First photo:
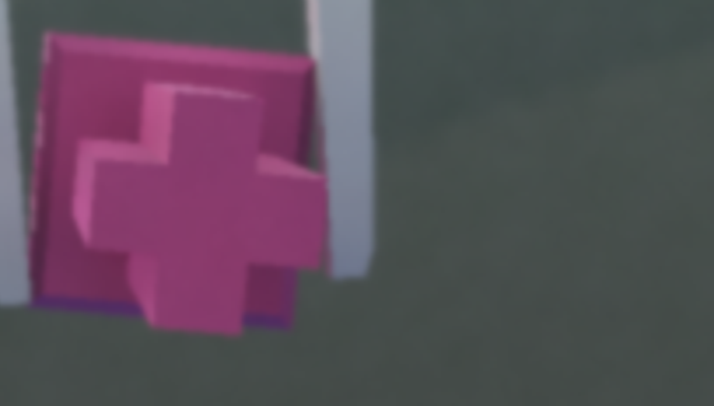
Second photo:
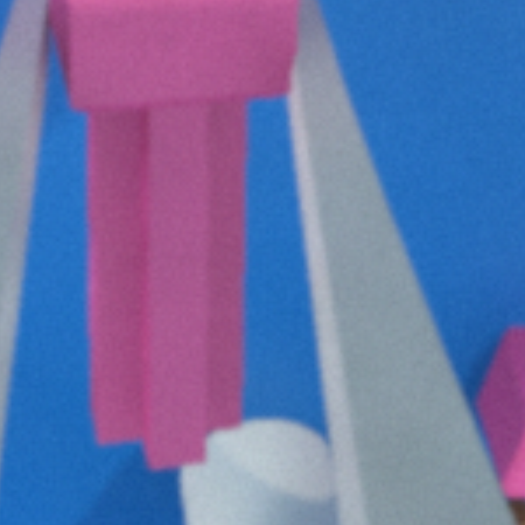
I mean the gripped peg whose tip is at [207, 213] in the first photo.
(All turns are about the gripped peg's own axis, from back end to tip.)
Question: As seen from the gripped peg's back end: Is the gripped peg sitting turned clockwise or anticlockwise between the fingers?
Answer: Anticlockwise

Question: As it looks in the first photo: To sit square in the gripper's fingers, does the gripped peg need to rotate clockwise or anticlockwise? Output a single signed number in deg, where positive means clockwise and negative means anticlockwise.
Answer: -10

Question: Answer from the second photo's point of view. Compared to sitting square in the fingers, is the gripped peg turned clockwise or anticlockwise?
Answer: Anticlockwise
